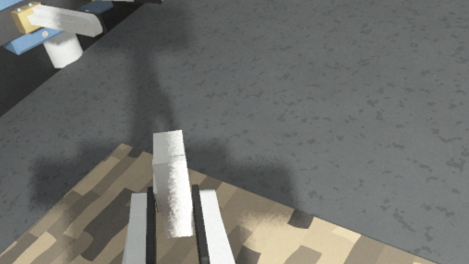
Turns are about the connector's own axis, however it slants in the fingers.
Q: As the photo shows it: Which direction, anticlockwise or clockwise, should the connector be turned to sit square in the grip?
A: Clockwise

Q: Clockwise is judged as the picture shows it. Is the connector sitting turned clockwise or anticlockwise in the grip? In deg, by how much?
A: 4 degrees anticlockwise

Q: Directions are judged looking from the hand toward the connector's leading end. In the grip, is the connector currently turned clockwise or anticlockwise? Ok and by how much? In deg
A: 4 degrees anticlockwise
